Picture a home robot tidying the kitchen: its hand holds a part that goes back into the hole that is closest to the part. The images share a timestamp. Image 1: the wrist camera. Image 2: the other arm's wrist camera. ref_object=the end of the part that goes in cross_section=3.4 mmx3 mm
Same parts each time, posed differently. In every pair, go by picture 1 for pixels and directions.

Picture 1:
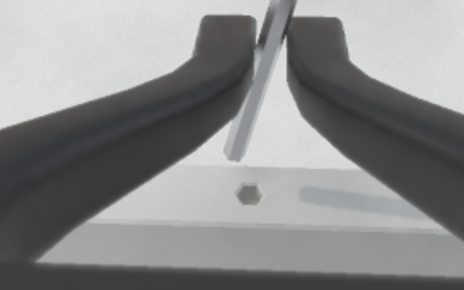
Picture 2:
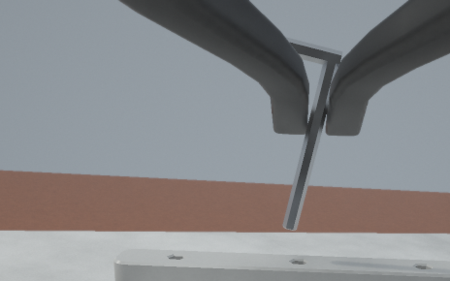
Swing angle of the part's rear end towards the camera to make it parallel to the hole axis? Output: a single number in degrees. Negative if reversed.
0
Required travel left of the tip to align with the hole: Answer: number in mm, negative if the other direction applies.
-2
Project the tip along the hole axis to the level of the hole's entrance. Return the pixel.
(234, 183)

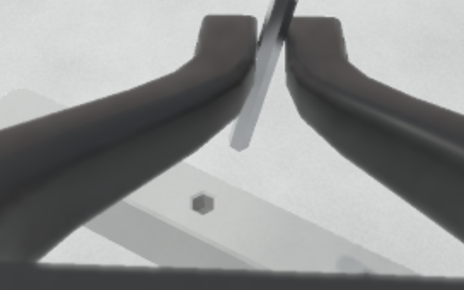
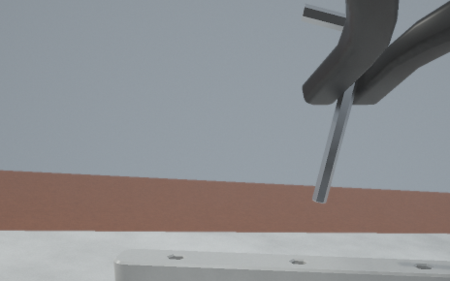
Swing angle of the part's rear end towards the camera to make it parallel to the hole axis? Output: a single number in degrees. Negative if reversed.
-6
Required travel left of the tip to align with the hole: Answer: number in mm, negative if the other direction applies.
6
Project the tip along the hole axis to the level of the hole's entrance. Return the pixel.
(239, 193)

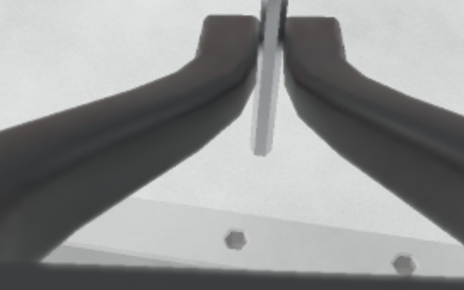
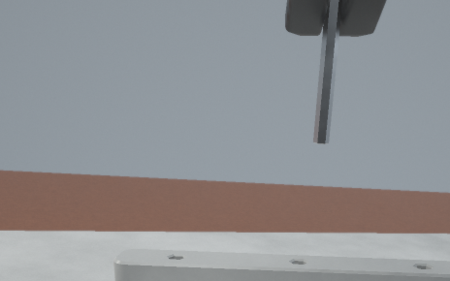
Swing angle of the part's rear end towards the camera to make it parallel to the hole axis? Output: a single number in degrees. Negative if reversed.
-2
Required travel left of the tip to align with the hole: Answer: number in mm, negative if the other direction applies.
4
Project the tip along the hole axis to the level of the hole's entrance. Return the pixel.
(257, 242)
